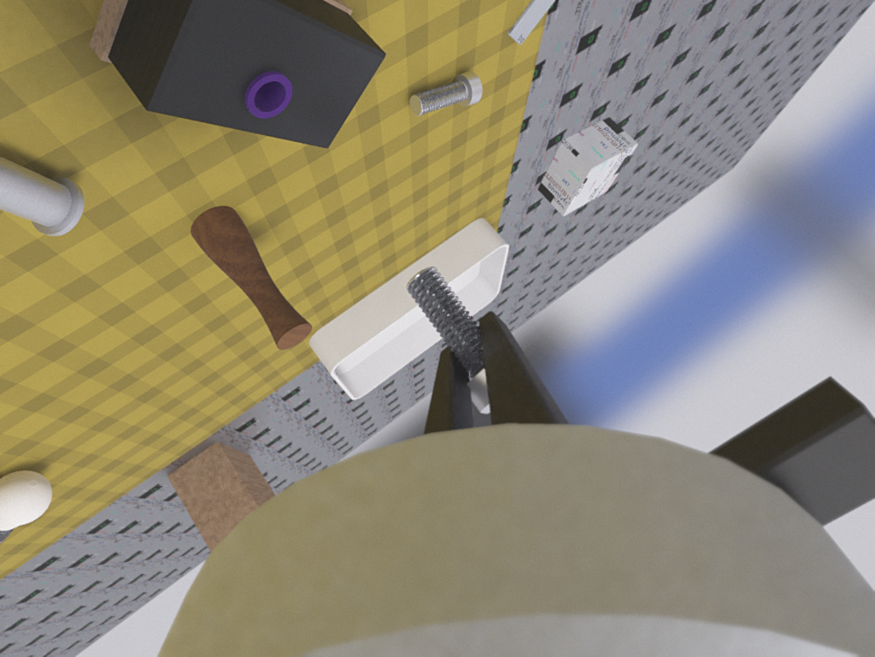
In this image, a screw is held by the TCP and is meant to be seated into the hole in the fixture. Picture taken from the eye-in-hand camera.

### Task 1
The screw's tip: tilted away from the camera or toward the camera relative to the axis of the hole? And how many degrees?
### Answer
Toward, 1 degree

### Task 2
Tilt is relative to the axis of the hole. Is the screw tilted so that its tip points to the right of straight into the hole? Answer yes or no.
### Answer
yes

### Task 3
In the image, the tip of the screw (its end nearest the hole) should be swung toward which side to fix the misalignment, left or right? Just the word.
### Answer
left

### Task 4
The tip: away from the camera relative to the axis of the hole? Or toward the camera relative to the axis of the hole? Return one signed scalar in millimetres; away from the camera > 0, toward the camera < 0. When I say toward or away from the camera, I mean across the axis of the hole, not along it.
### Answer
-6.5

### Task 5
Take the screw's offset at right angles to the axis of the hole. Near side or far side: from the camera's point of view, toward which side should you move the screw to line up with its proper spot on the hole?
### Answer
Far side
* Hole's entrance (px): [270, 97]
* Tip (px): [420, 277]
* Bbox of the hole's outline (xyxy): [254, 81, 285, 112]
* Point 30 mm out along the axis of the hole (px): [323, 161]
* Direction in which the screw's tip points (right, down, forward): [-0.57, -0.79, 0.25]
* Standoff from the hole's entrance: 80.4 mm
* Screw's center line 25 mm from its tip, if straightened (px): [480, 350]
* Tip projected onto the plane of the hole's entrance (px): [260, 83]
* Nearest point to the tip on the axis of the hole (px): [425, 285]
